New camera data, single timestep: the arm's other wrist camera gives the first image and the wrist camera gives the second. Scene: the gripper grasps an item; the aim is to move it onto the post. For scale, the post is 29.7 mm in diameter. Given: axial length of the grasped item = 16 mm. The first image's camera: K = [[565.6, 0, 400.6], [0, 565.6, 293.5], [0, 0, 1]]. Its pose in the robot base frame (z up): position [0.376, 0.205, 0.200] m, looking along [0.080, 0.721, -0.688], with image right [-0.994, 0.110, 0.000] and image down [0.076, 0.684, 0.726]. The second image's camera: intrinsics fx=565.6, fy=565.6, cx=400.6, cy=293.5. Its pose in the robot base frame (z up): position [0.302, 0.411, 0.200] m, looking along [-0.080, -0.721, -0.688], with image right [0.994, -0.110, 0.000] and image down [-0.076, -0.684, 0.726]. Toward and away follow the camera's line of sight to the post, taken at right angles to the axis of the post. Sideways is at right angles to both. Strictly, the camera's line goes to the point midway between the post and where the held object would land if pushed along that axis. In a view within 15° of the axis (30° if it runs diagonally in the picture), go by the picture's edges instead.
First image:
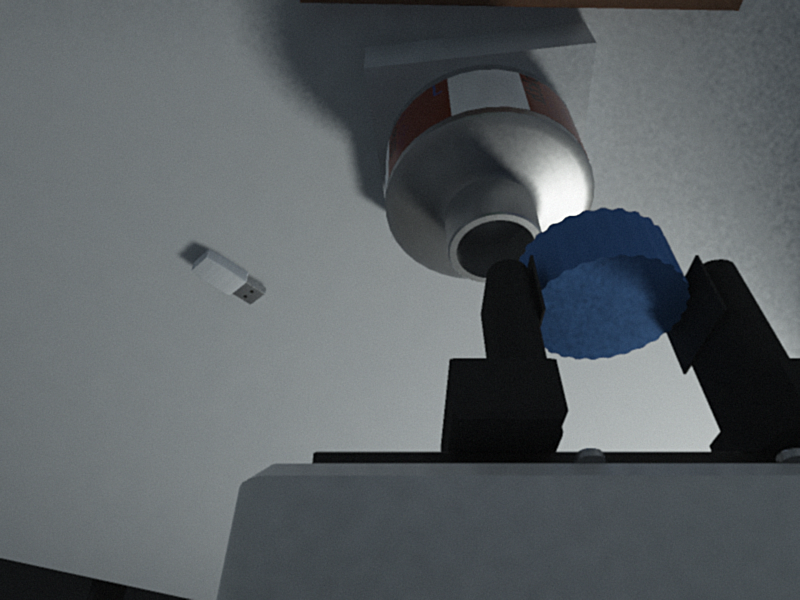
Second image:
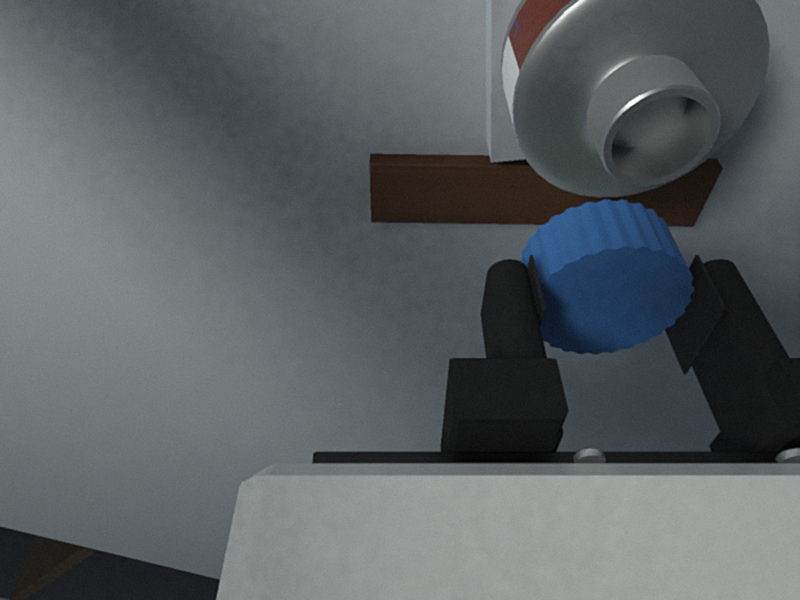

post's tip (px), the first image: (495, 250)
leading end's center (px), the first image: (590, 265)
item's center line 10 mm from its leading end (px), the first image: (599, 293)
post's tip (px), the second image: (659, 140)
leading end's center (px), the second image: (592, 258)
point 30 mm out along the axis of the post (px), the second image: (702, 212)
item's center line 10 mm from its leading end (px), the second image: (602, 287)
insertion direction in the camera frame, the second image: [0.00, -0.73, 0.69]
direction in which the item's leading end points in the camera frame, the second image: [0.00, -0.73, 0.69]
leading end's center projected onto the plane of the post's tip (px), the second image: (571, 197)
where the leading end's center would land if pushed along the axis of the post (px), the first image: (569, 203)

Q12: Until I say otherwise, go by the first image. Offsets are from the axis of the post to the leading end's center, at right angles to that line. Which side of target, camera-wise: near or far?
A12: Near.

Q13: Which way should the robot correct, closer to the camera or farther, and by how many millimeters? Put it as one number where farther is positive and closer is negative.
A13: +10.7 mm

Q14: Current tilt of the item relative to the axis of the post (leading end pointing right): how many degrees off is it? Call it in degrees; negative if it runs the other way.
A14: 0

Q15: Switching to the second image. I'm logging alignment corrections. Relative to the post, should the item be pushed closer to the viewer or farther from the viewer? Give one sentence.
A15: It should be pushed closer to the viewer.

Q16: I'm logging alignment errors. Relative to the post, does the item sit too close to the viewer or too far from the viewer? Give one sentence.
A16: It sits too far from the viewer.
